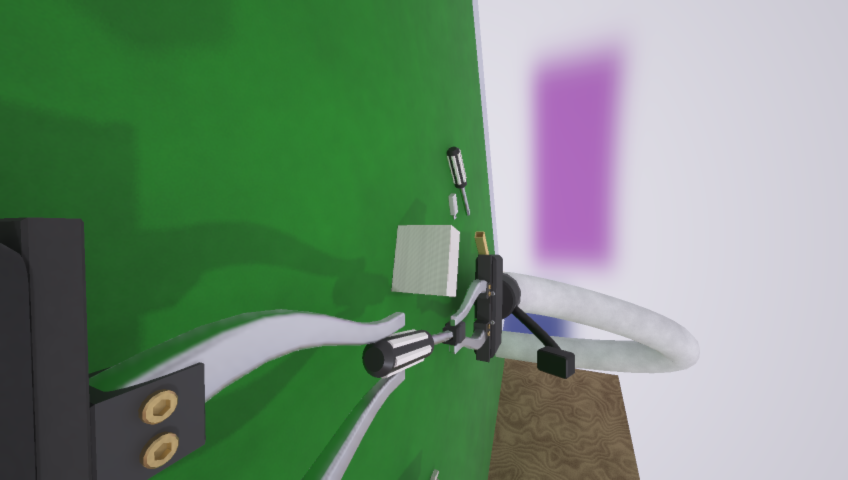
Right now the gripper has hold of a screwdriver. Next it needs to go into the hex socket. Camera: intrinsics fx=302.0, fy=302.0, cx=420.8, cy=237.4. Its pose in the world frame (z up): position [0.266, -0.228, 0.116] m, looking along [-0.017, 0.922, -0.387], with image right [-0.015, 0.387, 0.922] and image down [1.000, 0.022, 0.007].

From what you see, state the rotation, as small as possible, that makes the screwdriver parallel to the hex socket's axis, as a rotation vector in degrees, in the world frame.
[0, 0, 10]

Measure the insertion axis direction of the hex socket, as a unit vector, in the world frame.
[0.00, 1.00, 0.02]

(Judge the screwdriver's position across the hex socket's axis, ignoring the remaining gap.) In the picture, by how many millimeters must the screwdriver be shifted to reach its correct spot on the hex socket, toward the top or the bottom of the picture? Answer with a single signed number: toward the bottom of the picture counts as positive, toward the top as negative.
+5.7 mm

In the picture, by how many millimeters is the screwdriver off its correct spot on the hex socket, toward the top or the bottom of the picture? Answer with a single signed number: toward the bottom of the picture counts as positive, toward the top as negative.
-5.7 mm

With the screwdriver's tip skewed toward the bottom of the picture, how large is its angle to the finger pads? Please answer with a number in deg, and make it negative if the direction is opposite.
+12

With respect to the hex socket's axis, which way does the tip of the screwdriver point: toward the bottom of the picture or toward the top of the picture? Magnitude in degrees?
10 deg down

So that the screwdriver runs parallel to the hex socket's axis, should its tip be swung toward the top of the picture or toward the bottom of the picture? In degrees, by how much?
10 deg up

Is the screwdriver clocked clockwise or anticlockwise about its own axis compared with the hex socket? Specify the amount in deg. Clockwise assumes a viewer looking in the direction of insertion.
Unclear from this view: probably between 2 deg anticlockwise and 32 deg anticlockwise. A closer look or another angle would help.
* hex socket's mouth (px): [449, 336]
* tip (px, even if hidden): [449, 334]
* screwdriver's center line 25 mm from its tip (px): [438, 338]
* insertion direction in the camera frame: [0.40, 0.02, 0.92]
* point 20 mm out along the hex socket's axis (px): [440, 344]
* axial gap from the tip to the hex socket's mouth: 13.1 mm
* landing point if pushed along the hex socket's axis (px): [454, 330]
